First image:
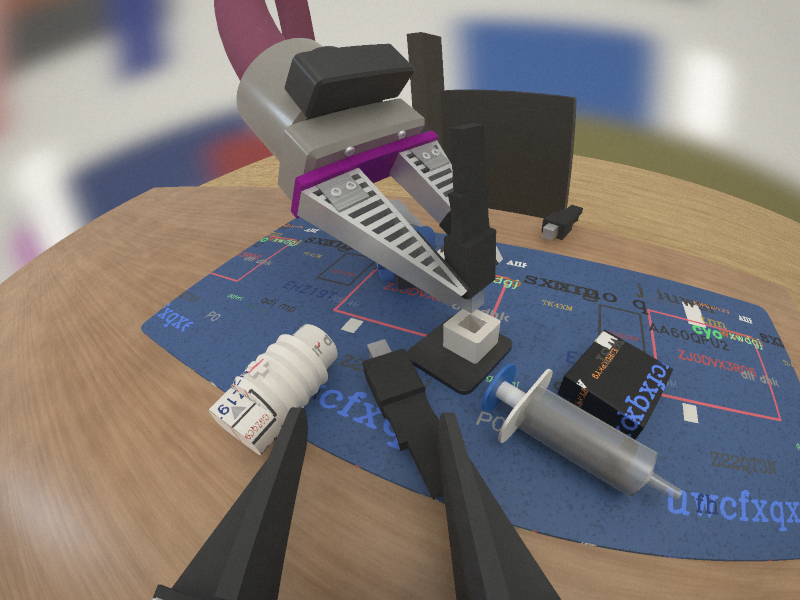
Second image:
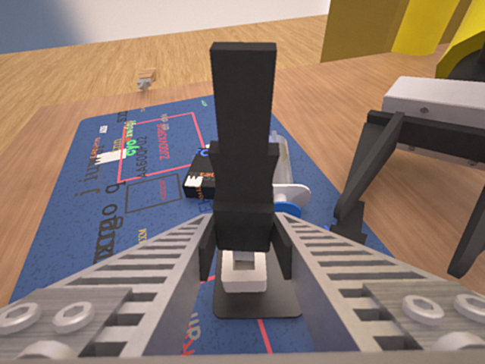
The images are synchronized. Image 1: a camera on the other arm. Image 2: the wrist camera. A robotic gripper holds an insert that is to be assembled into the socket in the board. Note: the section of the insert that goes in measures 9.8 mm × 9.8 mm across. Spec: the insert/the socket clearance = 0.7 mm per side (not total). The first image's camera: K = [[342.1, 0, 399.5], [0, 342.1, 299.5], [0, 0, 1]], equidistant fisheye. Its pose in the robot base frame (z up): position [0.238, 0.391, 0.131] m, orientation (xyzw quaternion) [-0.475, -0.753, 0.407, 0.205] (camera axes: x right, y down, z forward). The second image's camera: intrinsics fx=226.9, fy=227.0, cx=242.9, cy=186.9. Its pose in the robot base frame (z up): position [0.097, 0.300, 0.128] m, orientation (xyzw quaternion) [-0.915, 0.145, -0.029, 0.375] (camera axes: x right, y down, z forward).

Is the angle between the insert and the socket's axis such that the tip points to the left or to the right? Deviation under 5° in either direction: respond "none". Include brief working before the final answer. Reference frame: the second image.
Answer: Tip at (244, 251)
50 mm back along its center line: (244, 173)
If it were straight, that would be at (235, 173)
The difference has a component of 8.2 px to the right
At about 3.15 px/mm, that's 8.2 / 3.15 = 2.6 mm
Its back end leans asin(2.6 / 50) = 3° that way, so its tip points to the left
=> none
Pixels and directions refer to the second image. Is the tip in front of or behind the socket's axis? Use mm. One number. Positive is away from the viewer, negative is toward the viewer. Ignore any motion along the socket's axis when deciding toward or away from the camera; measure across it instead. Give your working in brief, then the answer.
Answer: The second image: tip at (244, 251), socket at (243, 259)
The first image: tip at (470, 304), socket at (472, 323)
Let g be the gap along the axis, d the offset away from the second image's camera, and s the offset to the right in the second image
s ≈ 0.6 mm
In the second image it looks 3.8 mm out along the axis: 0.45 g + 0.89 d - 0.01 s = 3.8
In the first image it looks 8.9 mm out along the axis: 0.77 g - 0.29 d - 0.57 s = 8.9
Solving: g = 11.4 mm, d = -1.5 mm
=> -1.5
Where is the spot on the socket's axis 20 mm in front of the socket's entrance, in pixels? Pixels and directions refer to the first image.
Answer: (474, 291)
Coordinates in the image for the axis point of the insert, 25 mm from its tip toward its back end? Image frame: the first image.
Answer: (470, 261)
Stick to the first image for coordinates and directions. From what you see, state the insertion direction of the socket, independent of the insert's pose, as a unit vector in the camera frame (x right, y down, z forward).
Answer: [0.08, 0.81, 0.59]
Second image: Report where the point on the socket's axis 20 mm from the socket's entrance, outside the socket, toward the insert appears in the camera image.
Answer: (241, 239)
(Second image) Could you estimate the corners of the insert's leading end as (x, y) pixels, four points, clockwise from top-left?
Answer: (235, 242), (254, 243), (253, 260), (233, 259)
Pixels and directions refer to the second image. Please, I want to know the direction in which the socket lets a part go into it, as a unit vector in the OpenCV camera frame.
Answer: [0.06, 0.69, 0.72]
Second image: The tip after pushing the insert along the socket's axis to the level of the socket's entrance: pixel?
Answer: (245, 262)
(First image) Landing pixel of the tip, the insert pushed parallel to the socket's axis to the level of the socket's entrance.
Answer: (469, 322)
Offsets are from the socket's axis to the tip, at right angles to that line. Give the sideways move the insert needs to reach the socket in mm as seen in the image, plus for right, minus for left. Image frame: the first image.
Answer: +1.7 mm
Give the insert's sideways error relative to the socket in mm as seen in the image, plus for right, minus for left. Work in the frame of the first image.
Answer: -1.7 mm
